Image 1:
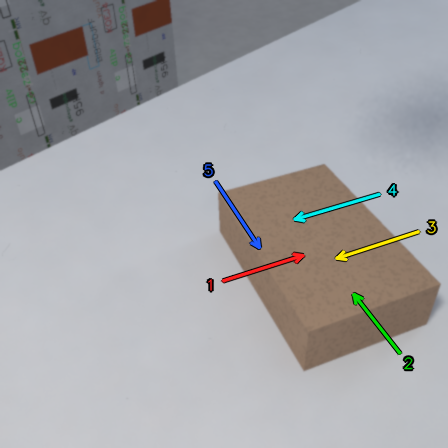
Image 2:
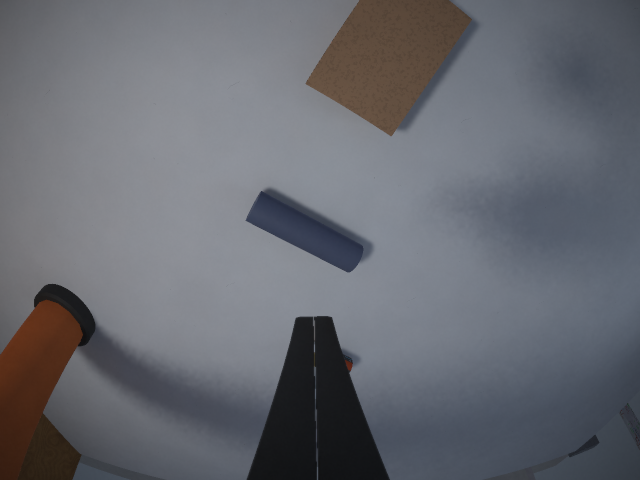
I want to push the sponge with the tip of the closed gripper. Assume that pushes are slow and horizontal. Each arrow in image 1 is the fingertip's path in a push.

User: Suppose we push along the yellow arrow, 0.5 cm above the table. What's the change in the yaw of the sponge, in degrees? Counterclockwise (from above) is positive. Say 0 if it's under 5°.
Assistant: 0
